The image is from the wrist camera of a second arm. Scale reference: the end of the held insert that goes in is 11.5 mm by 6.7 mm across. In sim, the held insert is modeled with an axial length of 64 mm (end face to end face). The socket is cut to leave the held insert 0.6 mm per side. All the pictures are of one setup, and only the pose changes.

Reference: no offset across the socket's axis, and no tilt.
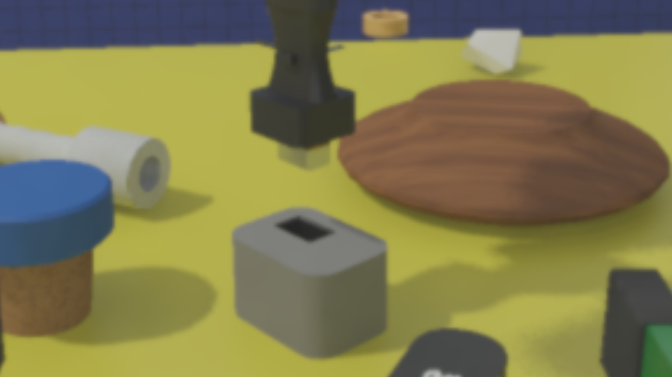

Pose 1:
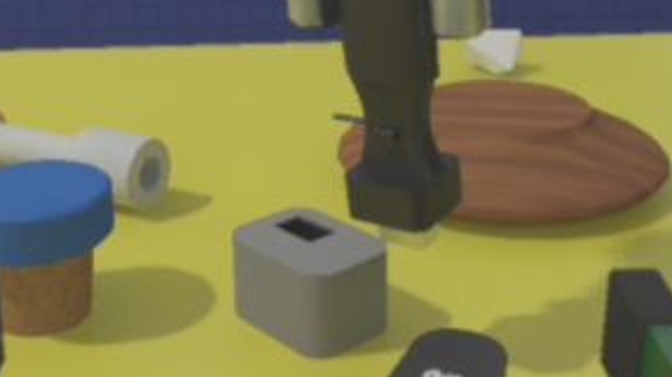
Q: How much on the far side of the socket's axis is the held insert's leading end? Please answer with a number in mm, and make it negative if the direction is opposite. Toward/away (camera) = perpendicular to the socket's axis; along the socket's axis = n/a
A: -22
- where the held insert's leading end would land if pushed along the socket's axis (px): (409, 272)

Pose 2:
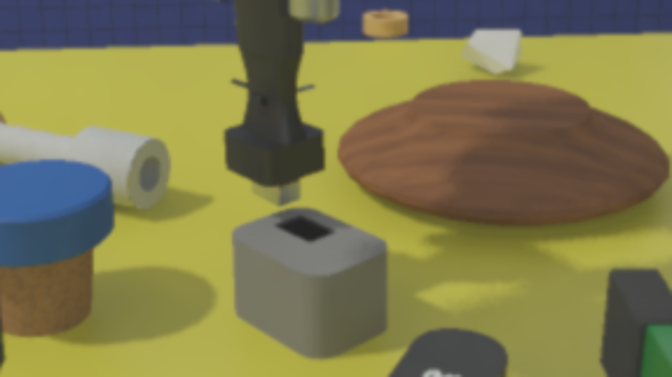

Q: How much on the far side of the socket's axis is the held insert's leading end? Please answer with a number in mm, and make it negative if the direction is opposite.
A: 9
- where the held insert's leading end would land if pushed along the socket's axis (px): (276, 213)

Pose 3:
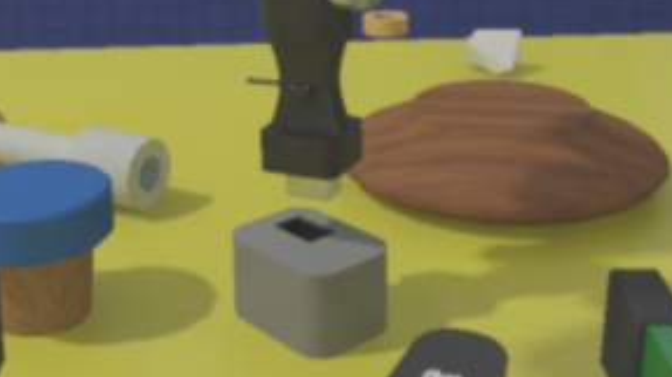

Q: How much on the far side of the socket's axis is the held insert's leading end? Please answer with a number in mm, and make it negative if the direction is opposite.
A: -2
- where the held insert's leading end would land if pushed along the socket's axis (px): (314, 232)

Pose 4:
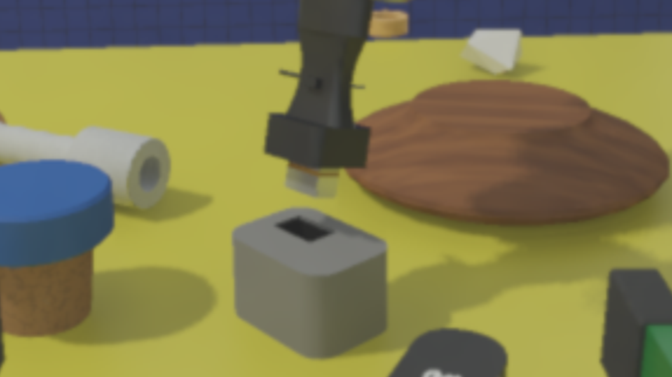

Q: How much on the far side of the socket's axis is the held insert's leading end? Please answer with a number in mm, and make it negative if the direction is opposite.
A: -1
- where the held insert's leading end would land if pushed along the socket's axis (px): (310, 229)

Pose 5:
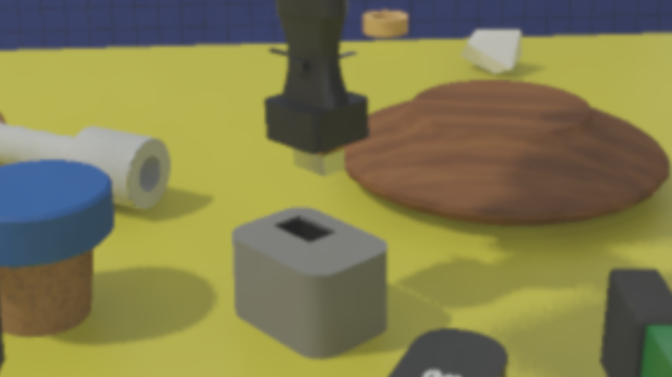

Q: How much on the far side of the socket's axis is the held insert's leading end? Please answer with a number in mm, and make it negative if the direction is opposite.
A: 3
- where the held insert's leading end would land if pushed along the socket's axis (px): (319, 223)

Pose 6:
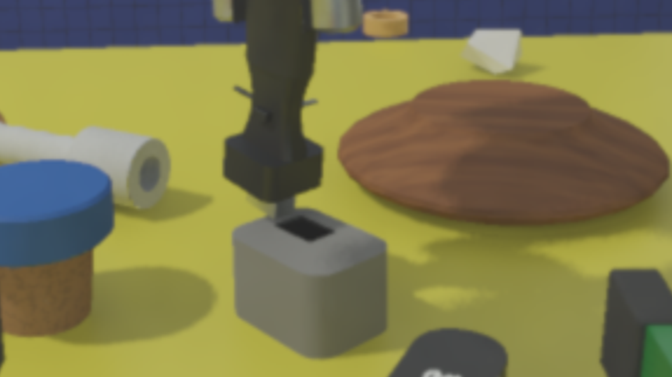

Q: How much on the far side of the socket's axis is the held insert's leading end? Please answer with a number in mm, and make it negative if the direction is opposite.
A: 10
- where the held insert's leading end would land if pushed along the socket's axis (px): (270, 212)

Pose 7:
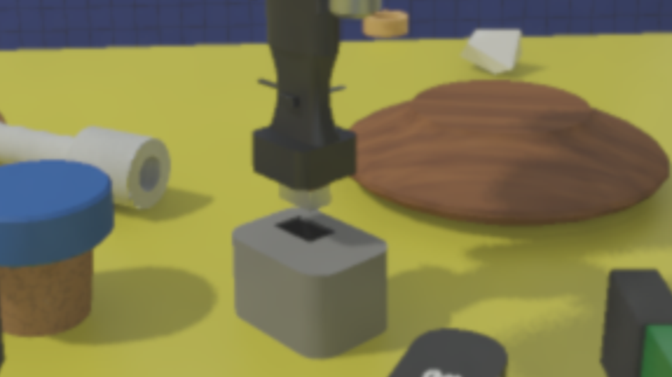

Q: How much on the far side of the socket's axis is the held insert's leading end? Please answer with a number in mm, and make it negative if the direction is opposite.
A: 0
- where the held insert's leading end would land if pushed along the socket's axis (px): (305, 228)
